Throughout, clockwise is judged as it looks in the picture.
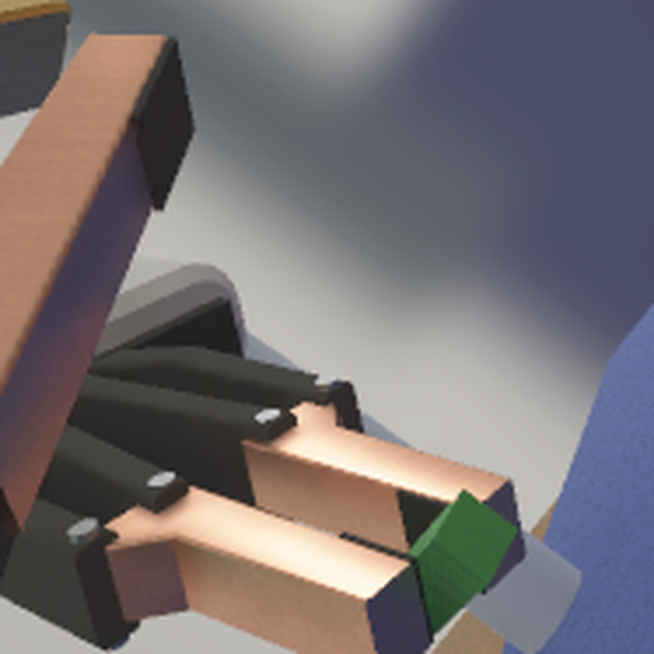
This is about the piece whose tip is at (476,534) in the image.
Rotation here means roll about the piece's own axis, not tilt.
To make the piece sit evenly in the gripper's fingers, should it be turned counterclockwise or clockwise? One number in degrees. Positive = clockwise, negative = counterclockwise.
16
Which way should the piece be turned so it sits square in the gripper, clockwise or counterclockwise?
clockwise
